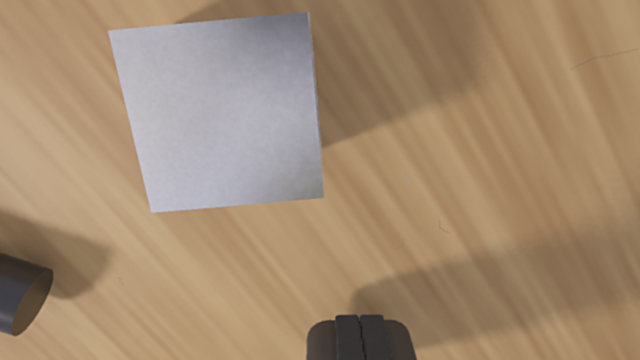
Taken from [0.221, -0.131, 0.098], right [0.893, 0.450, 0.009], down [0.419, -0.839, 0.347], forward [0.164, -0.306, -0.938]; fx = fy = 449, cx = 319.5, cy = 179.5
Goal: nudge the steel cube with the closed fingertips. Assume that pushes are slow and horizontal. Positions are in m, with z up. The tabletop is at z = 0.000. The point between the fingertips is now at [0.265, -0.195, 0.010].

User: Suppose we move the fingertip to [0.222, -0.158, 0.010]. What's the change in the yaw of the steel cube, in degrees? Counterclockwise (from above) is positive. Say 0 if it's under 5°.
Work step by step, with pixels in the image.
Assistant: The push goes from [357, 351] to [262, 145].
In the image, it goes mostly up.
The center of mass is at [238, 102]. Projected to the push's height, it's at [242, 97].
The push's line passes through the center of mass.
Pushing up, through the center of mass, slides it with almost no turn.
Answer: 0
